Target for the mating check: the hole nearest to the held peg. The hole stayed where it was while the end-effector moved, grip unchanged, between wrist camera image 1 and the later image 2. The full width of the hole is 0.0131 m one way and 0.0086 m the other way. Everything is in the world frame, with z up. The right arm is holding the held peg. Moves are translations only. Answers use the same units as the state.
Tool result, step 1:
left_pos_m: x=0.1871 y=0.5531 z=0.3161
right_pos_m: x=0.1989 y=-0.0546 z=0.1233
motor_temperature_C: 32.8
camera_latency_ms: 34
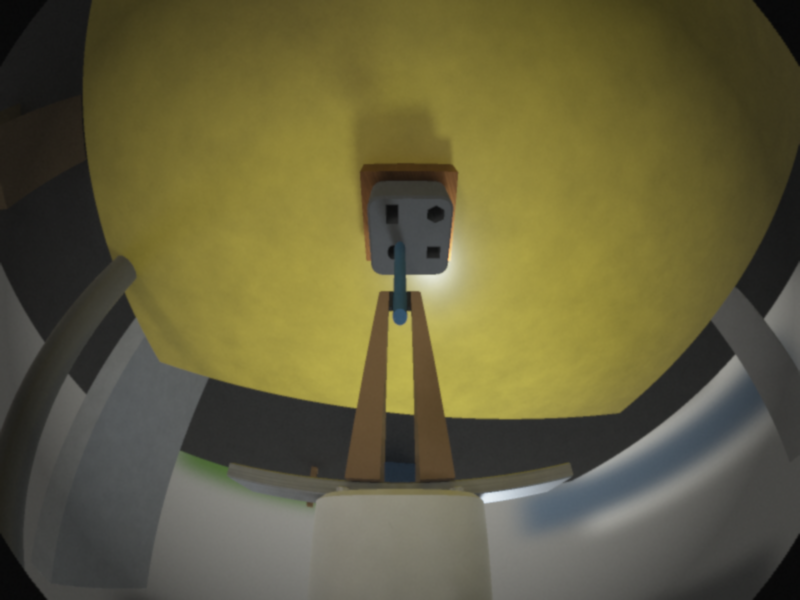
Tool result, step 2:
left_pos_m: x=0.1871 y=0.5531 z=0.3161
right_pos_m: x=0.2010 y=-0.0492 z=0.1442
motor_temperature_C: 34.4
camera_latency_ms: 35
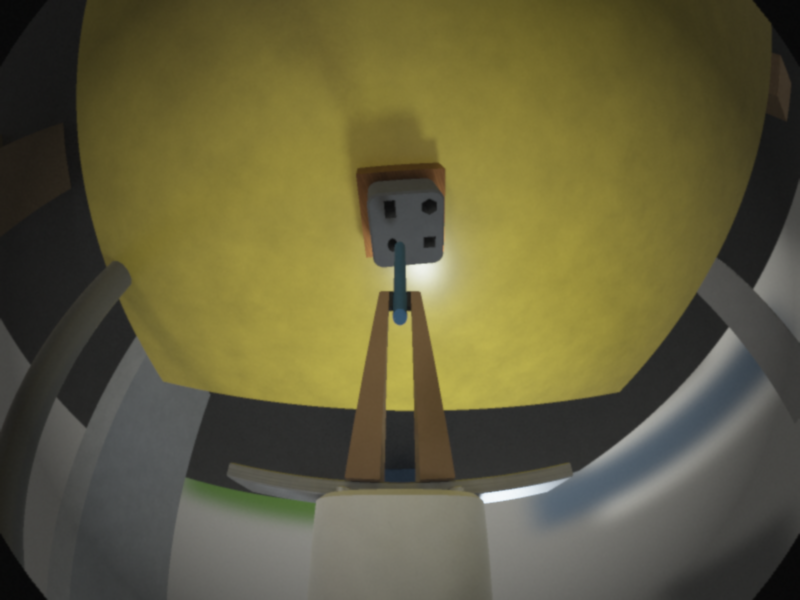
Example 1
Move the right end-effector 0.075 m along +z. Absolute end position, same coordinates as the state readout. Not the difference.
x=0.2010 y=-0.0492 z=0.2192

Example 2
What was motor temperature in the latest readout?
34.4 C
